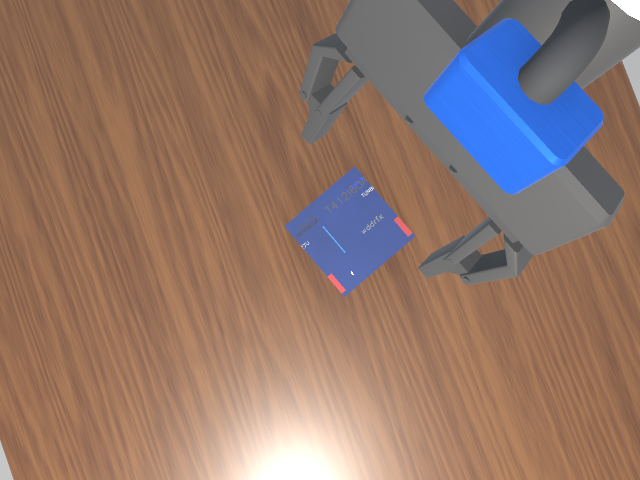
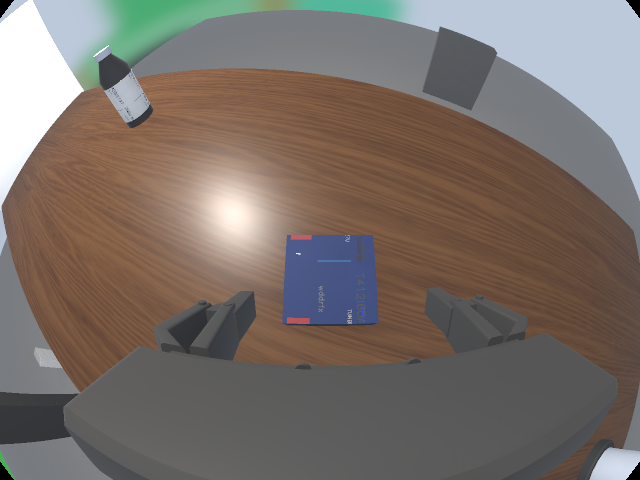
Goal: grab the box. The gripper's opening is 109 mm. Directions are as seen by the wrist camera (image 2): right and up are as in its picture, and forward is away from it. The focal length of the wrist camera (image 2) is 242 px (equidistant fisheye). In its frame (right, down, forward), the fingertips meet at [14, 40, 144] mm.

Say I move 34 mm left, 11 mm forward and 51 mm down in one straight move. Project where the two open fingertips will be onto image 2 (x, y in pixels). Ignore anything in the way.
[220, 361] and [368, 367]

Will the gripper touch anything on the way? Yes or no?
No
